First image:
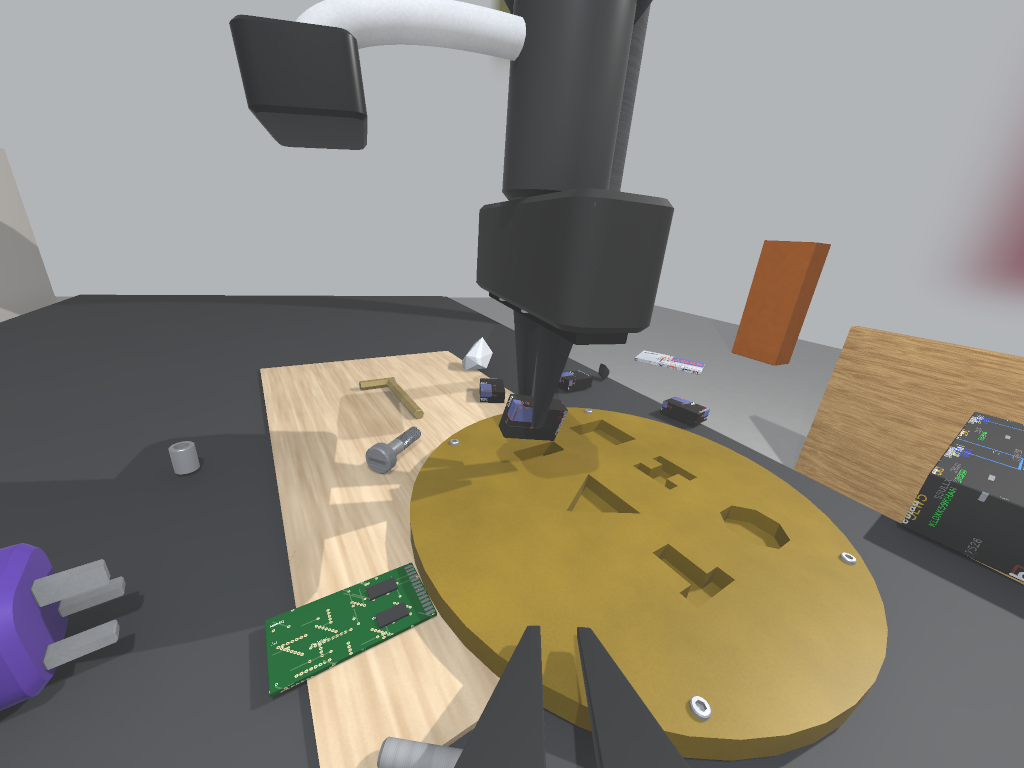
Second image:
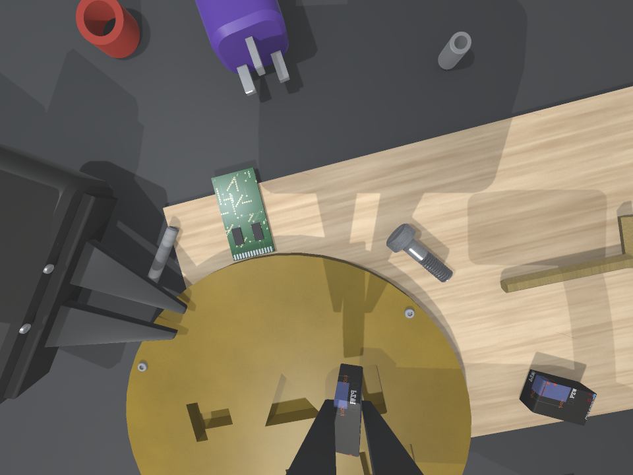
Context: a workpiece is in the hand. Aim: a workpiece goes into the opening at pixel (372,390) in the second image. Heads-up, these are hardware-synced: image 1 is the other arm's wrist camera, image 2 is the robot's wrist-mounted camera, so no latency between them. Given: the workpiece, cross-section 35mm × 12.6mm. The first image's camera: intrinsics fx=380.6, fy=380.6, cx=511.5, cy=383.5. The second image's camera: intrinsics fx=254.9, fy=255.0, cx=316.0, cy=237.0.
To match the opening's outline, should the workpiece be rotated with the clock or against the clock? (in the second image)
against

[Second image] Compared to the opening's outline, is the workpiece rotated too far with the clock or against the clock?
with

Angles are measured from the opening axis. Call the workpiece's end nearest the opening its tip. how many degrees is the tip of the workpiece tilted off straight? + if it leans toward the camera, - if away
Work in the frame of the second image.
+9°

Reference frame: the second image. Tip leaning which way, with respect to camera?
Toward the camera.

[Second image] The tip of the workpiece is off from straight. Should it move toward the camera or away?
away

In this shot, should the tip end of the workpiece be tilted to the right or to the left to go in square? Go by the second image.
It should be tilted to the left.

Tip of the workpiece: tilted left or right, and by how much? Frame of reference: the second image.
Right by 12°

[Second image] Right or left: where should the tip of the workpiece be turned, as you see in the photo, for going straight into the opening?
left

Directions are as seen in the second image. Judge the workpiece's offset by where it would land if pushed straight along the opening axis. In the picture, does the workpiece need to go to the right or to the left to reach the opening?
It needs to go to the right.

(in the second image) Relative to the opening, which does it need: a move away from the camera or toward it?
away

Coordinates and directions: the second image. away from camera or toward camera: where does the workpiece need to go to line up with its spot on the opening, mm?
away from camera, 21.2 mm

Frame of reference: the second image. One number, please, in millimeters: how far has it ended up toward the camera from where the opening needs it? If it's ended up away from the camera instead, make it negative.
+21.2 mm
